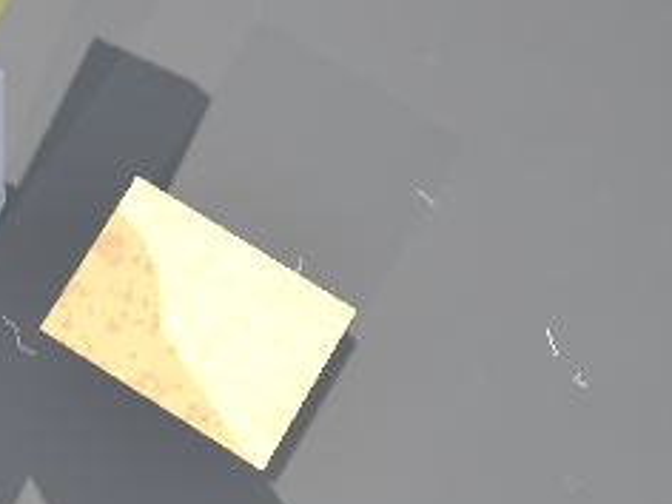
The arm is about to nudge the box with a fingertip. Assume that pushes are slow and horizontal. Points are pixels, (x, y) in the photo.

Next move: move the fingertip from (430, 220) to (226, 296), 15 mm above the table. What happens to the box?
It slides along with almost no turn.
